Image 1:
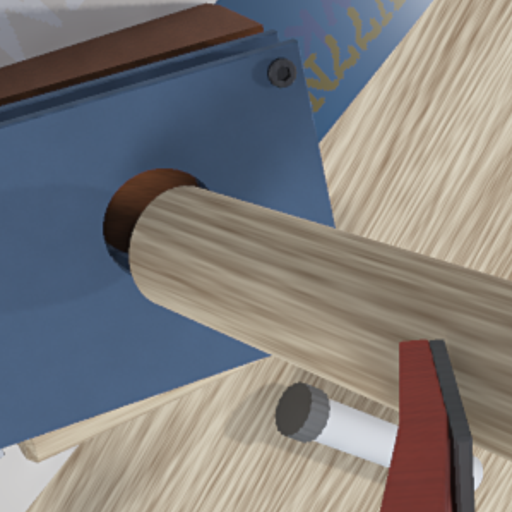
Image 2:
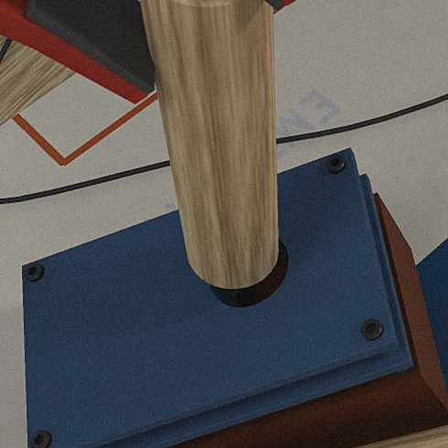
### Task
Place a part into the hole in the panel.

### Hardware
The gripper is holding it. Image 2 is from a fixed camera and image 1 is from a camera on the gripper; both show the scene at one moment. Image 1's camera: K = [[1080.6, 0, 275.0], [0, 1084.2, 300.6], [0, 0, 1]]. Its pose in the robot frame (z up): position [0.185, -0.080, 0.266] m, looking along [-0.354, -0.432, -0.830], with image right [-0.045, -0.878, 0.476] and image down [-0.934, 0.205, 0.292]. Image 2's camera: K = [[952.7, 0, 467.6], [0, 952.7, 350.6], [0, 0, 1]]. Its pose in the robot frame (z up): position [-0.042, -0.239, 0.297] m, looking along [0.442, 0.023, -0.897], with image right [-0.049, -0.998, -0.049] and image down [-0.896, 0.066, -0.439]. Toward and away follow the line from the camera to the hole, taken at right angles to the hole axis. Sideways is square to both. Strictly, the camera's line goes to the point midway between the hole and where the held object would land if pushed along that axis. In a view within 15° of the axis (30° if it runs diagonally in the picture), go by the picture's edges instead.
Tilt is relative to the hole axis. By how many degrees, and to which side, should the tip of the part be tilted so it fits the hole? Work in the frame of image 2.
19° to the right

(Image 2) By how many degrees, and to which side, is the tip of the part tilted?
19° to the left

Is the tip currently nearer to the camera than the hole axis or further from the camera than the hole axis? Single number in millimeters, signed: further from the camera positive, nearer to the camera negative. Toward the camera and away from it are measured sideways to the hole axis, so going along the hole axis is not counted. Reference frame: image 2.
-1

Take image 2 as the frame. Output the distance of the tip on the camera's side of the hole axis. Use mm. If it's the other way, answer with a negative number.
1
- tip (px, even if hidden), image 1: (175, 245)
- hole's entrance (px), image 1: (162, 226)
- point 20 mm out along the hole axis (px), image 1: (182, 254)
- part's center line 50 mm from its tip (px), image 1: (334, 303)
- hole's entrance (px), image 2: (248, 268)
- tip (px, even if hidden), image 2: (233, 253)
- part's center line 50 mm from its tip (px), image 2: (222, 150)
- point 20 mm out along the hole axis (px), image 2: (218, 236)
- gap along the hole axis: 11 mm
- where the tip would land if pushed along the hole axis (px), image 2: (249, 270)
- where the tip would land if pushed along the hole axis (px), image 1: (164, 229)
